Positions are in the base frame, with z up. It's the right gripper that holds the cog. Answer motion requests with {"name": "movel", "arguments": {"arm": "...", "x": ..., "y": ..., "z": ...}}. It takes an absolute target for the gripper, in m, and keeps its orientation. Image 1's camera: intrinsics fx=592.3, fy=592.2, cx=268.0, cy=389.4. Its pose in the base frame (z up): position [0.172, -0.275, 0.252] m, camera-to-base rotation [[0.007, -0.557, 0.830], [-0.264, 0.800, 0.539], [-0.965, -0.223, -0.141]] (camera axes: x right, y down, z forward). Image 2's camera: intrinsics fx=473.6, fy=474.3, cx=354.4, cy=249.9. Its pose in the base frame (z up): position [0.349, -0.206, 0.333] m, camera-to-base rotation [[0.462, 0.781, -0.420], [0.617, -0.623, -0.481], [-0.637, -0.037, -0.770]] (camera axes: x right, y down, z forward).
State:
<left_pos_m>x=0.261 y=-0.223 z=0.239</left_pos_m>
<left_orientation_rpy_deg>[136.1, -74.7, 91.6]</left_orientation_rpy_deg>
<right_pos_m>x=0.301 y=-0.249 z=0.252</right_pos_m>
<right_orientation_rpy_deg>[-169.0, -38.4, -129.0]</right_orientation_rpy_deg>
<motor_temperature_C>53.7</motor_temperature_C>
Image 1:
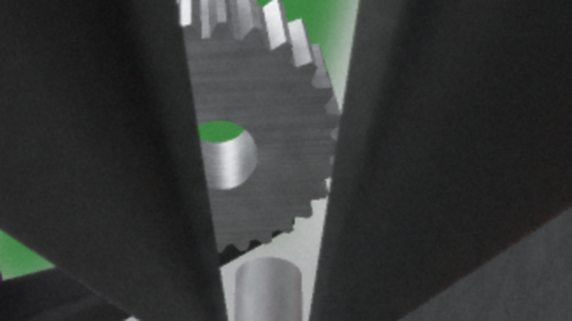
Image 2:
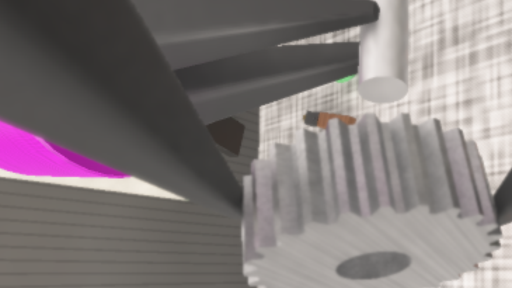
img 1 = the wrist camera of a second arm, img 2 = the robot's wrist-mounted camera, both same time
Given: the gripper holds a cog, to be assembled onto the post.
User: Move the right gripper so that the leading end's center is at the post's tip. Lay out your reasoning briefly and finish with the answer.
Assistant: Now at x=0.301 y=-0.249 z=0.252
Move by x=-0.024 y=0.012 z=-0.014
x: 0.301 - 0.024 = 0.277
y: -0.249 + 0.012 = -0.237
z: 0.252 - 0.014 = 0.238
=> {"name": "movel", "arguments": {"arm": "right", "x": 0.277, "y": -0.237, "z": 0.238}}

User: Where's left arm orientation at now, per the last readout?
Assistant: [136.1, -74.7, 91.6]
